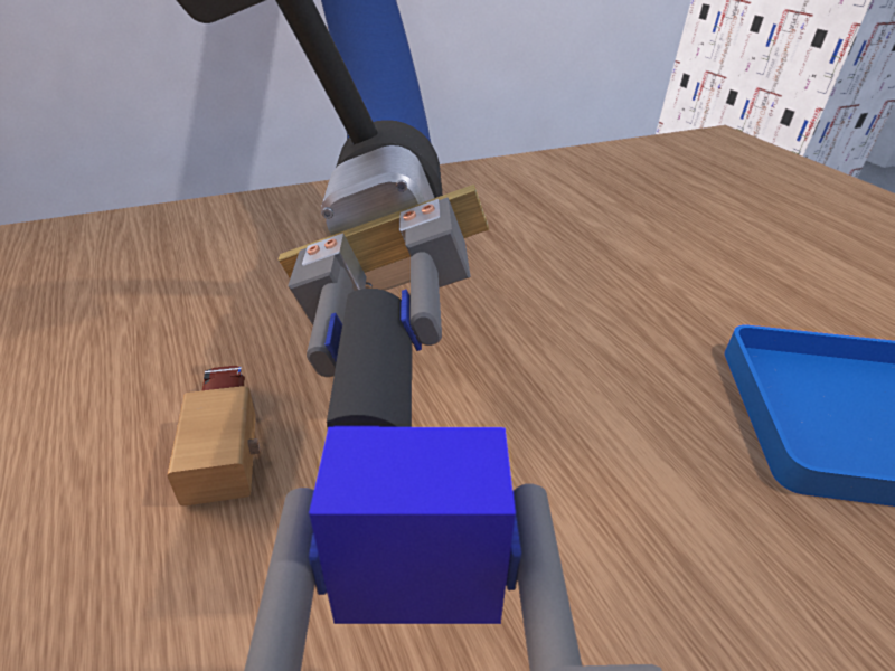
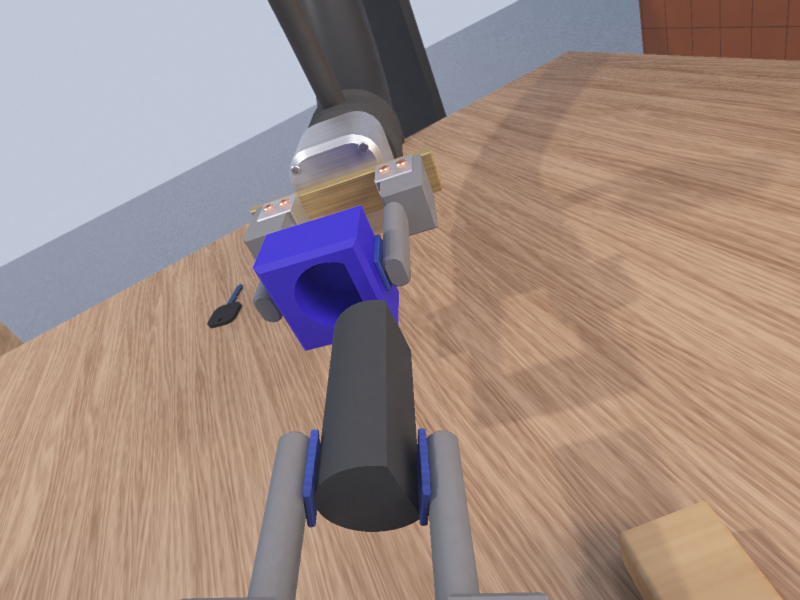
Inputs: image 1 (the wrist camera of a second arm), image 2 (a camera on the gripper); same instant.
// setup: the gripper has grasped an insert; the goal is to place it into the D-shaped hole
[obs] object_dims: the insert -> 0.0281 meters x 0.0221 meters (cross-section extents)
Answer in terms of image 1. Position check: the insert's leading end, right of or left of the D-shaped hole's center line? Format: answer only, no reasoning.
left
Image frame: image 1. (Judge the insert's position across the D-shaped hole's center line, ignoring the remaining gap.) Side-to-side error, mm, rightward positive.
-11.8 mm
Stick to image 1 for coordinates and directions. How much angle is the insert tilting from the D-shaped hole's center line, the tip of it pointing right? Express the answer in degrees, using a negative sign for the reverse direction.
2
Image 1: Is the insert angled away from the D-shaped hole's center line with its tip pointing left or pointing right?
right
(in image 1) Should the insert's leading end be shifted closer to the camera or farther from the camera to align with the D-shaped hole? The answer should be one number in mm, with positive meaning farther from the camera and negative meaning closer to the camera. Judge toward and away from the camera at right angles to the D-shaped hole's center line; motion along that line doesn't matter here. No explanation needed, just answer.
-10.2
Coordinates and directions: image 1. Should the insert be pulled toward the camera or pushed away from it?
pulled
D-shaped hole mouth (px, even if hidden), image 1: [403, 476]
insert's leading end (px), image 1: [359, 451]
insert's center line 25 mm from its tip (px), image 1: [365, 389]
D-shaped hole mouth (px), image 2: [335, 296]
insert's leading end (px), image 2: [376, 333]
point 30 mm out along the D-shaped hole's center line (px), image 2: [324, 356]
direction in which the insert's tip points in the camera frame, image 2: [-0.02, -0.60, 0.80]
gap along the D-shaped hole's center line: 15.2 mm
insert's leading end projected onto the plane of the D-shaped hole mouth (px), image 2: [378, 304]
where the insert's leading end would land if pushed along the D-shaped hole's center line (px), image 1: [352, 498]
